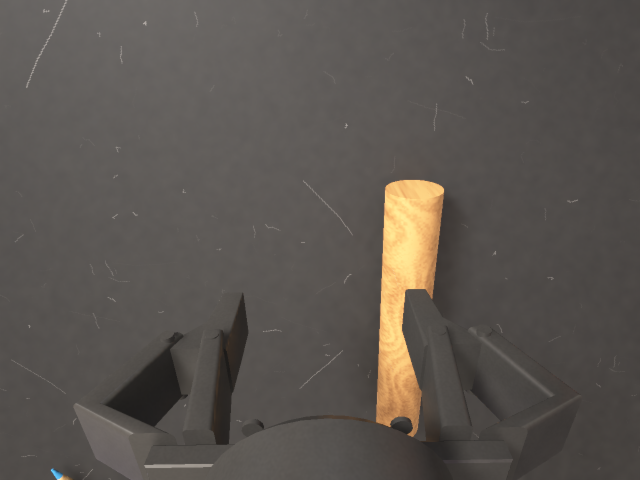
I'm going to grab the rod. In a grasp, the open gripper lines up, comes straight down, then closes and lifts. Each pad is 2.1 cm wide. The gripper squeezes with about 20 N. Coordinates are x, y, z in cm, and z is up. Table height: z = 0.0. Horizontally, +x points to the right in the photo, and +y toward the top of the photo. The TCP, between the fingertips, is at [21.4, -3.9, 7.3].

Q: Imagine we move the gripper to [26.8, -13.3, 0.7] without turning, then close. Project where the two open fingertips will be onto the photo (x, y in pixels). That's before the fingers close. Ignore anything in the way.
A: [355, 365] and [452, 363]

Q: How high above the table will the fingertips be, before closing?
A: 0.7 cm

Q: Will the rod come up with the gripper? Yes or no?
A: Yes

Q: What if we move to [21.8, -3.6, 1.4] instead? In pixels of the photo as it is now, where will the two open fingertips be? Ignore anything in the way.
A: [271, 242] and [390, 240]

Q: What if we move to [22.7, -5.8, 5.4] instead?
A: [283, 319] and [419, 317]

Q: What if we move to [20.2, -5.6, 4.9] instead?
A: [233, 312] and [366, 309]

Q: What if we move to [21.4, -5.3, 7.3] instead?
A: [248, 340] and [400, 337]

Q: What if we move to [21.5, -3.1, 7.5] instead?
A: [247, 300] and [410, 297]

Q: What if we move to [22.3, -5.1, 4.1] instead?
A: [278, 293] and [408, 290]

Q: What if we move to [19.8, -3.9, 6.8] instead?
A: [210, 306] and [363, 303]
